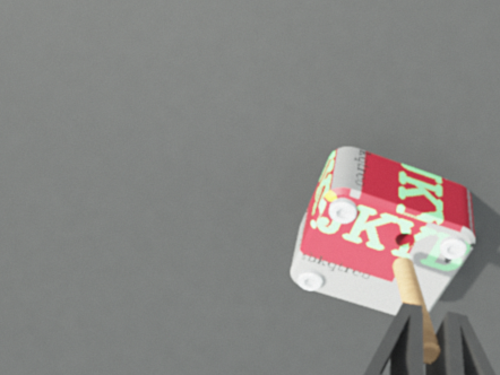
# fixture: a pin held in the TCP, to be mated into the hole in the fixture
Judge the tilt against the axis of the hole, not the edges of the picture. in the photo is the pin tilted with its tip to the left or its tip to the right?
left
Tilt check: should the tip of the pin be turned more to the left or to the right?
right
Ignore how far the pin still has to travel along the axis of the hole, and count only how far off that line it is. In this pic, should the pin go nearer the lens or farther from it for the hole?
Nearer
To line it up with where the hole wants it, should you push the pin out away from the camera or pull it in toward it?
Pull in
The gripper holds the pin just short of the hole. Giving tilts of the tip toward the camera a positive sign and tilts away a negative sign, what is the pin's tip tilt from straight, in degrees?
-16°
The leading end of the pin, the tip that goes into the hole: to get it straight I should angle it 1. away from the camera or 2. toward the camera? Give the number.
2
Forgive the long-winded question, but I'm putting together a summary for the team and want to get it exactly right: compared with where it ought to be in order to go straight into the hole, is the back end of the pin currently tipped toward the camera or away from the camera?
Toward
